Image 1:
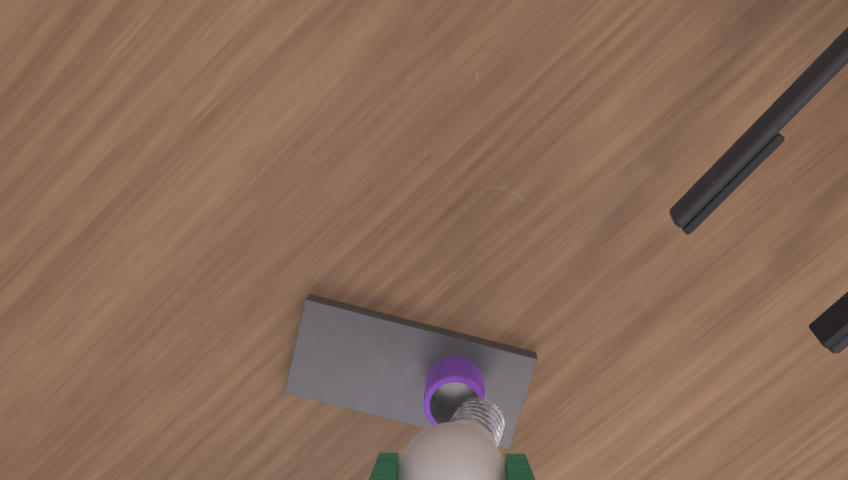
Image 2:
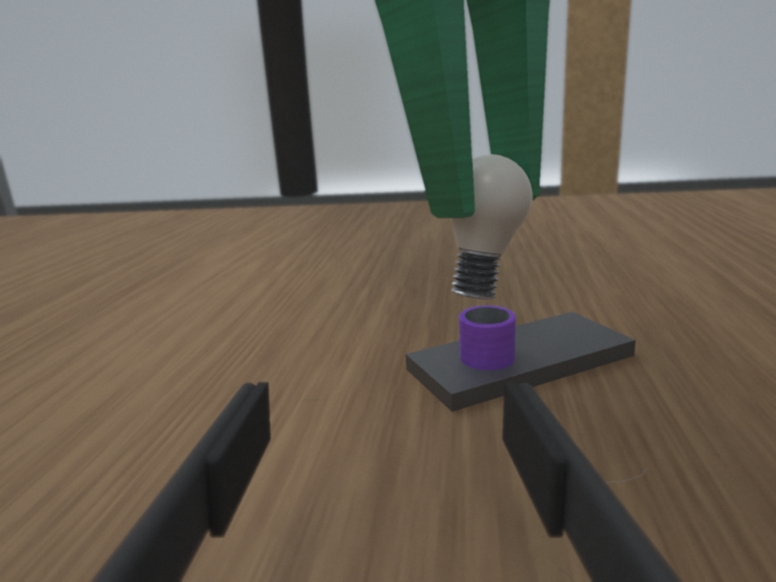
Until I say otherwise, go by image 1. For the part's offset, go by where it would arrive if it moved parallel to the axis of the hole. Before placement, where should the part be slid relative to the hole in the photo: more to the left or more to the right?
It should be slid more to the left.
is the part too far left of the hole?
no
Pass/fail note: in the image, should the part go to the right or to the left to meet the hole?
To the left
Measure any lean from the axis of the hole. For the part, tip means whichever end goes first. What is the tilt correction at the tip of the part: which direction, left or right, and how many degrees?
Left, 15.2°
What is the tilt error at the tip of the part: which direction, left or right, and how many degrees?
Right, 15.2°
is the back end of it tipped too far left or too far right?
left
